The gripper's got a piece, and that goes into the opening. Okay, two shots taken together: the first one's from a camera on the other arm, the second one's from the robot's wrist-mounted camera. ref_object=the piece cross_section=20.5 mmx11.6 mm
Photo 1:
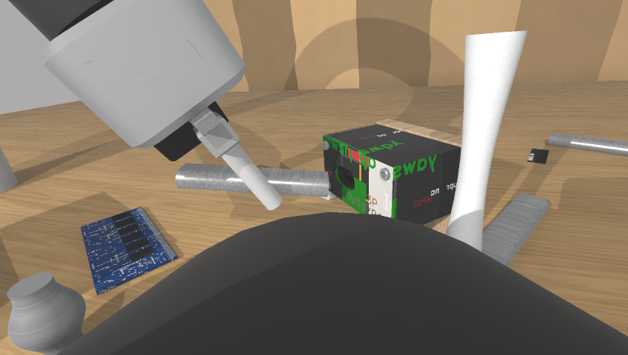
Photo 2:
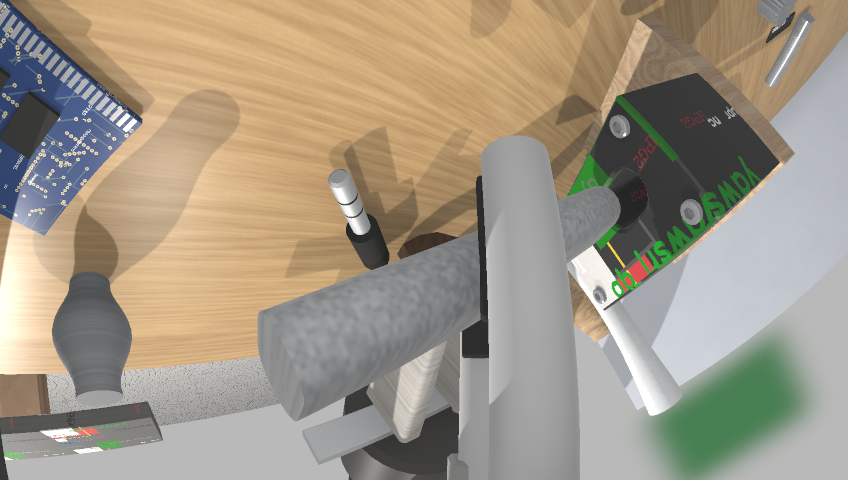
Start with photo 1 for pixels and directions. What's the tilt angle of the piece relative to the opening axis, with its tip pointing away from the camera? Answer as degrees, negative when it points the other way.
-21
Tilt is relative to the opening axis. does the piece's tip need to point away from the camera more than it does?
yes
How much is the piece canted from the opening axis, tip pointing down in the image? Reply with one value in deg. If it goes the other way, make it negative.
19
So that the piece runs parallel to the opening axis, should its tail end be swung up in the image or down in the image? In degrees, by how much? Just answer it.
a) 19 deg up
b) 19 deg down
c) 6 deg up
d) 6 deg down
b
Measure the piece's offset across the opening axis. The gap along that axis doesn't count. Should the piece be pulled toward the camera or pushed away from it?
pushed
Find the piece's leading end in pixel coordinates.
(327, 184)
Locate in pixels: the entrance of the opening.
(343, 177)
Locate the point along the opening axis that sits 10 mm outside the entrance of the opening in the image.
(329, 181)
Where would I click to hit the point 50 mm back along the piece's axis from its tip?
(243, 178)
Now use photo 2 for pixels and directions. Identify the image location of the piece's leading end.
(590, 218)
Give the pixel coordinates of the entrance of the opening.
(621, 201)
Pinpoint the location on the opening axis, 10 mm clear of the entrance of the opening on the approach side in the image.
(597, 214)
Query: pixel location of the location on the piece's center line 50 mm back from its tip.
(472, 281)
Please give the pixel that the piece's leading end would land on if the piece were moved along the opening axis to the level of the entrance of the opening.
(619, 202)
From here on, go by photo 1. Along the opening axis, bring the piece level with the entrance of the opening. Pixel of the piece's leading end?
(344, 179)
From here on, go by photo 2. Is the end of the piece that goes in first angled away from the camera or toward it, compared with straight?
away
